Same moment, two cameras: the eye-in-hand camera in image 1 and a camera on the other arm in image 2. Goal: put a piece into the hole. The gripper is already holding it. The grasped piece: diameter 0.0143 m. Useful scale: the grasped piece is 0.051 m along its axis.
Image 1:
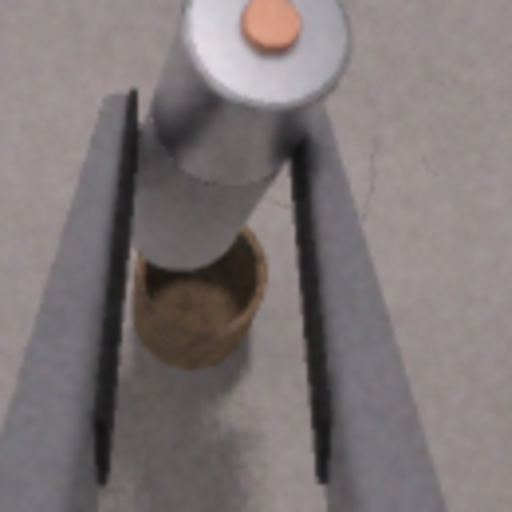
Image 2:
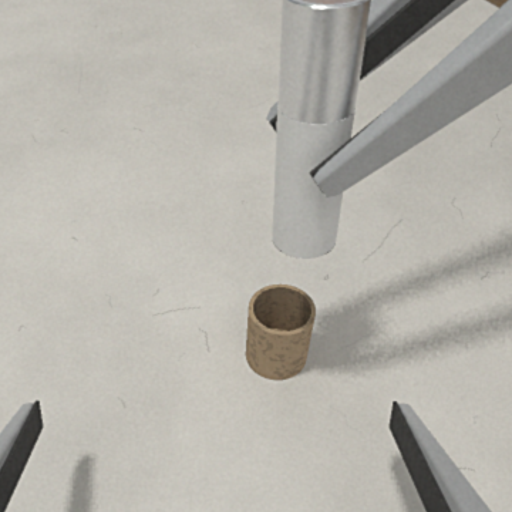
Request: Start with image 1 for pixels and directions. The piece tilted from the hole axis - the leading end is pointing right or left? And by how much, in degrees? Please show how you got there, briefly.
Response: Leading end at (179, 209)
50 mm back along its center line: (268, 27)
If it were straight, that would be at (214, 22)
The difference has a component of 54.7 px right
At about 12.35 px/mm, that's 54.7 / 12.35 = 4.4 mm
Its top leans asin(4.4 / 50) = 5° that way, so its leading end points left
=> left, 5 degrees
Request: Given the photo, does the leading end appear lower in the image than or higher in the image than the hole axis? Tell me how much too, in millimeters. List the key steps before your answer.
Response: Leading end at (179, 209), hole at (201, 271)
Gap along the axis ≈ 28.4 mm
Pushed straight in, it lands at (167, 272)
Its miss has a component of 2.0 px down in the image
Scale that way ≈ 7.37 px/mm
Offset = 2.0 / 7.37 = 0.3 mm
=> lower, 0.3 mm
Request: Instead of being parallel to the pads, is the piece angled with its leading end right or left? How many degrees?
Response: left, 10 degrees
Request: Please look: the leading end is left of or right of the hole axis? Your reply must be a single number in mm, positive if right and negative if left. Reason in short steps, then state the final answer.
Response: Leading end at (179, 209), hole at (201, 271)
Gap along the axis ≈ 28.4 mm
Pushed straight in, it lands at (167, 272)
Its miss has a component of 33.7 px left
Scale that way ≈ 7.38 px/mm
Offset = 33.7 / 7.38 = 4.6 mm
=> -4.6
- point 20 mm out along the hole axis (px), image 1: (213, 229)
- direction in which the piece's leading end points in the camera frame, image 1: [-0.18, 0.47, 0.87]
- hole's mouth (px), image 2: (282, 308)
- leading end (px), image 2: (303, 239)
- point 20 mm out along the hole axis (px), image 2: (289, 254)
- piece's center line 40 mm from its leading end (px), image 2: (321, 54)
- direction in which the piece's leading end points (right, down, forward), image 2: [0.02, 0.67, 0.74]
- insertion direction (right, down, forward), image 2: [-0.01, 0.61, 0.79]
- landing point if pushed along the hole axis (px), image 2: (291, 320)
